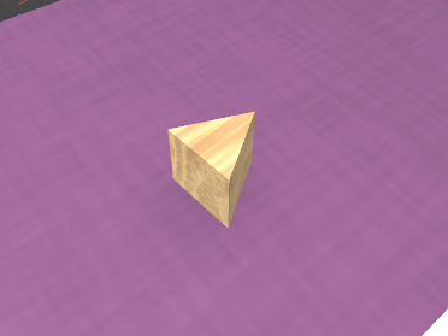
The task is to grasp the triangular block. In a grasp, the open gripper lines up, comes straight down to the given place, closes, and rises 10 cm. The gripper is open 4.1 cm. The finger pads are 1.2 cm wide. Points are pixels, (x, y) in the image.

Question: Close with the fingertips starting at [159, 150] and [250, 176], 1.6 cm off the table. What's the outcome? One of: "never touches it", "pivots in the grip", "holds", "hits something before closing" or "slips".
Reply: holds
